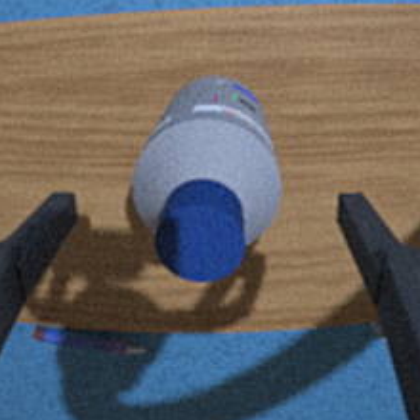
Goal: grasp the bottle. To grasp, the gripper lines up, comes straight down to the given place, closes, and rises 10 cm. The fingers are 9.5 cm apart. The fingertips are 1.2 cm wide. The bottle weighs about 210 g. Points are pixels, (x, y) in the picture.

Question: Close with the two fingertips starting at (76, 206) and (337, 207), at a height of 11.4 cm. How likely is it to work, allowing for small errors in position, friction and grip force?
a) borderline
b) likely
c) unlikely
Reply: b
